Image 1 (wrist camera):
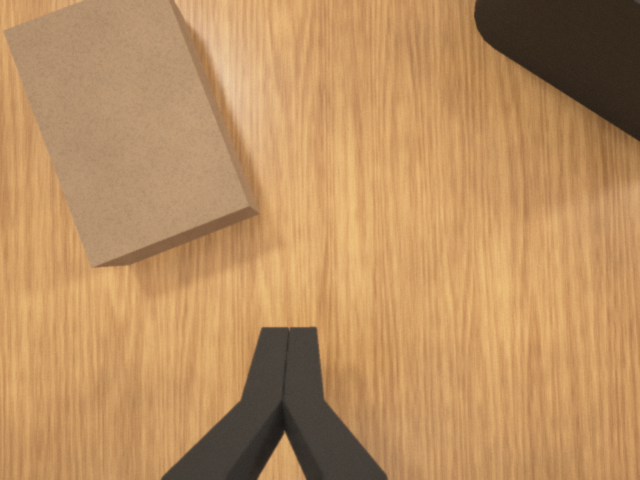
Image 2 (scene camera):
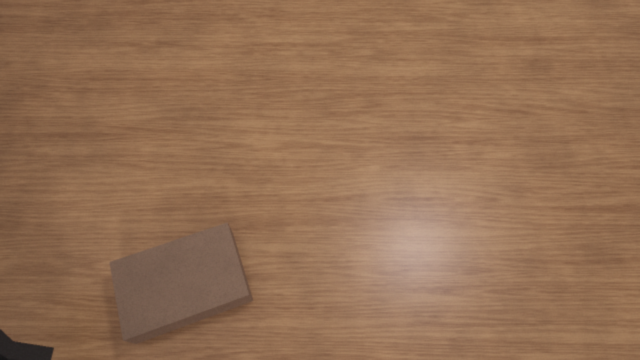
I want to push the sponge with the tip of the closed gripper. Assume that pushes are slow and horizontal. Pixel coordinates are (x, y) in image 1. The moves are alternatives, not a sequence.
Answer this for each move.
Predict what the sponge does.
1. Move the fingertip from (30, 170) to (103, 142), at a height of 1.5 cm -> It slides along with almost no turn.
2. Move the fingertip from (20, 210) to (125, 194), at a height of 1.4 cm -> It slides, and turns counterclockwise by about 20° (seen from above).
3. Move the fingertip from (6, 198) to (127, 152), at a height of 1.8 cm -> It slides, and turns counterclockwise by about 10° (seen from above).
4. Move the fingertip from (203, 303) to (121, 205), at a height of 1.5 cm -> It slides, and turns clockwise by about 20° (seen from above).
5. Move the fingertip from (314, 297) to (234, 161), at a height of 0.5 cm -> It slides, and turns counterclockwise by about 15° (seen from above).
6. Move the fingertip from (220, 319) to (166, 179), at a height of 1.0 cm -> It slides along with almost no turn.
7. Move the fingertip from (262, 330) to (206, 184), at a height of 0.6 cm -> It slides, and turns counterclockwise by about 5° (seen from above).
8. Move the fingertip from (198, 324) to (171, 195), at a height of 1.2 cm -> It slides along with almost no turn.
